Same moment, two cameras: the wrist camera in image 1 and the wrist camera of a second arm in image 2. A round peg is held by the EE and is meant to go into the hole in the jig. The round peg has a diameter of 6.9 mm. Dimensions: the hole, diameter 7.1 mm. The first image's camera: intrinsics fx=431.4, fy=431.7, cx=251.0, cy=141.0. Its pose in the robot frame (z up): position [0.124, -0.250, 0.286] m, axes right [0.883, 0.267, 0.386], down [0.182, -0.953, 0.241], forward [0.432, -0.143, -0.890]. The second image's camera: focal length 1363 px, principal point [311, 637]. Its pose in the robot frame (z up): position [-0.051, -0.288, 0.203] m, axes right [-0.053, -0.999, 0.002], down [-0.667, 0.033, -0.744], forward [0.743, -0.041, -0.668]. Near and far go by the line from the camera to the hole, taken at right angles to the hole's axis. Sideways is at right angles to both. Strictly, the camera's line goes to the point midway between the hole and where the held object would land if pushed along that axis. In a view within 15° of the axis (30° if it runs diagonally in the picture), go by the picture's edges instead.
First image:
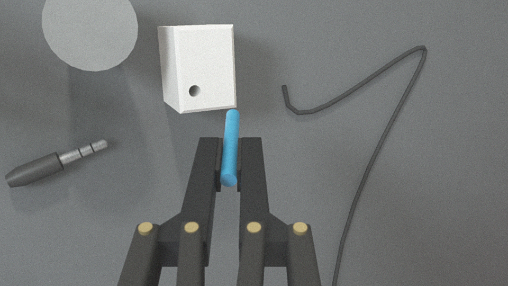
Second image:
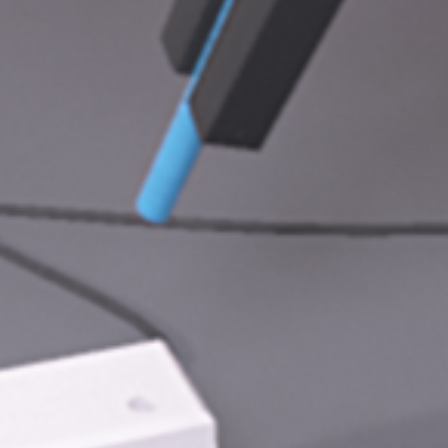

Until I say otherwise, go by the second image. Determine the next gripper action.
Tilt the round peg's rear end 23 degrees to the left and 18 degrees further from the camera, pivoting on its tip. Shift the round peg 5.3 mm to the left and 10.5 mm nearer to the camera. Then guide it straight in.
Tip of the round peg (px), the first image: [233, 115]
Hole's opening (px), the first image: [194, 91]
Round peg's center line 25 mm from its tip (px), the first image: [231, 142]
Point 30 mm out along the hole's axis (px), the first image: [210, 99]
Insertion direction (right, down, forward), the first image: [-0.39, -0.24, 0.89]
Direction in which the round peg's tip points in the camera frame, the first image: [0.00, -0.56, 0.83]
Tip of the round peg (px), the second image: [153, 209]
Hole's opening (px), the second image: [144, 403]
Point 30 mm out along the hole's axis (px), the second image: [131, 271]
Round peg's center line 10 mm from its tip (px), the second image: [171, 171]
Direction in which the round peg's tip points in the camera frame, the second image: [-0.43, 0.49, 0.76]
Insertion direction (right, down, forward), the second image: [0.00, 0.74, 0.67]
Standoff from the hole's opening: 37.8 mm
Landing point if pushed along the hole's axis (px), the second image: [166, 375]
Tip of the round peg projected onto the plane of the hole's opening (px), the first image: [210, 103]

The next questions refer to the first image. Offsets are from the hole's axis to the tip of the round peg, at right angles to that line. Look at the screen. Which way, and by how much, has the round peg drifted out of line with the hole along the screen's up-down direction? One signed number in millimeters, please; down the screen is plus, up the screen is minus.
+1.8 mm
